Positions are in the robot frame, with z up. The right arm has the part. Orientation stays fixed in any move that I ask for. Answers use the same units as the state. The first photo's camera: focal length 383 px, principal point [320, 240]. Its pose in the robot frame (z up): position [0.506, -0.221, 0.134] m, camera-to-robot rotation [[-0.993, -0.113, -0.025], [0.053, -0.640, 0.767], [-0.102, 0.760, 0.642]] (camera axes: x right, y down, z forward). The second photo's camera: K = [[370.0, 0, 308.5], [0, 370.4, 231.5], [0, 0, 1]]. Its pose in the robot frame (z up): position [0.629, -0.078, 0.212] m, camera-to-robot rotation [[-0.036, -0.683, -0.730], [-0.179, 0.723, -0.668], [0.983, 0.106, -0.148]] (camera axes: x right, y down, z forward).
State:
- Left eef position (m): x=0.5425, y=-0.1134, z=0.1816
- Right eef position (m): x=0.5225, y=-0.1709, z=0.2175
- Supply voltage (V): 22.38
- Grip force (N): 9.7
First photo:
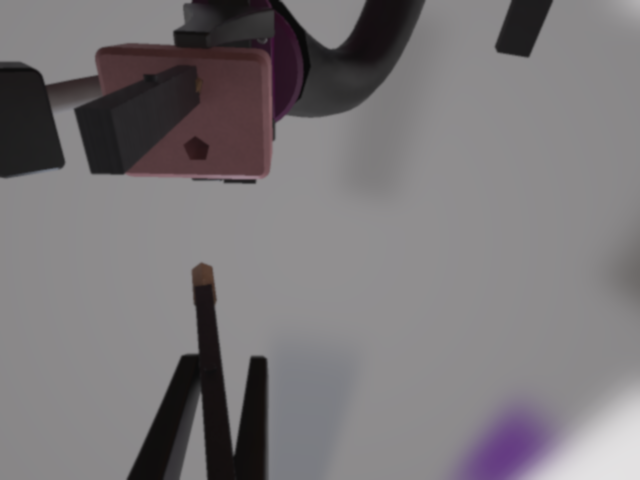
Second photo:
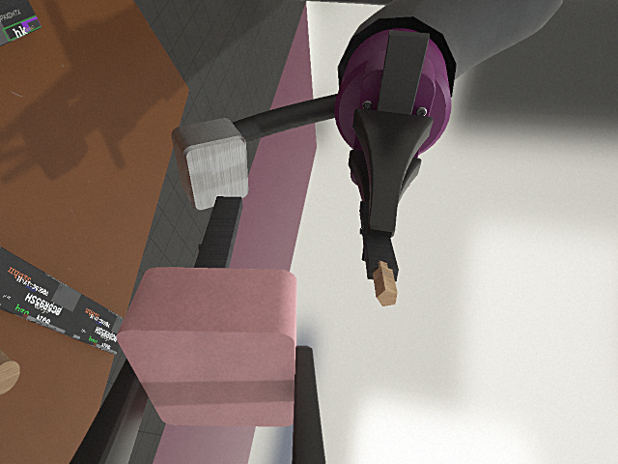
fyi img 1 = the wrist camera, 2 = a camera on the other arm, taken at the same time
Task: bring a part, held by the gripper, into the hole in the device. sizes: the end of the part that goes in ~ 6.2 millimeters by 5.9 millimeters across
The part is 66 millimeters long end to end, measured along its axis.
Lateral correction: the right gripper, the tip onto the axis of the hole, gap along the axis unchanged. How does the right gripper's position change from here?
x=0.0020, y=0.0061, z=-0.0344
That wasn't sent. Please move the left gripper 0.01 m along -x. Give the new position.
x=0.5325, y=-0.1134, z=0.1816
